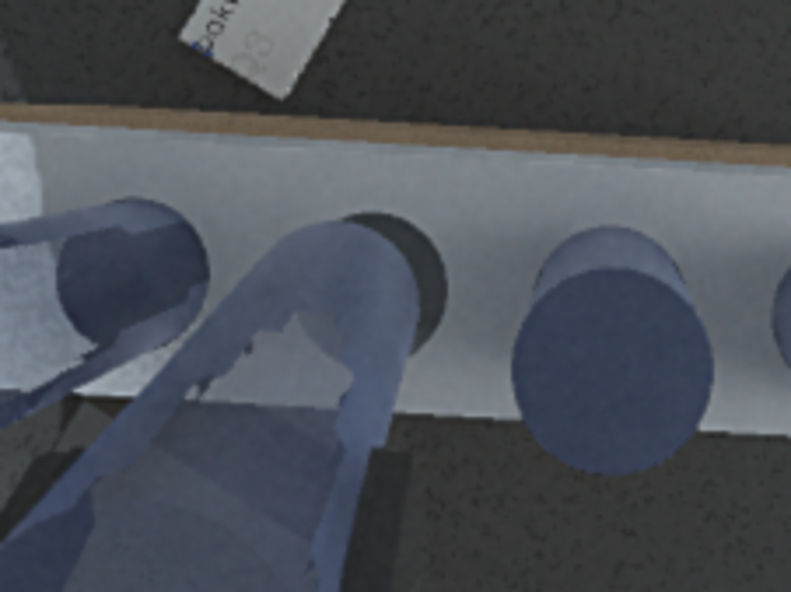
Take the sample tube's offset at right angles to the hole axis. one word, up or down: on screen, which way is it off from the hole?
up
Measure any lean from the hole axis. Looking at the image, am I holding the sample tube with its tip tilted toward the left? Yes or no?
Yes
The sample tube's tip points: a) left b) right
a
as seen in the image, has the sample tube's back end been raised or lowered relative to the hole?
it's been lowered.
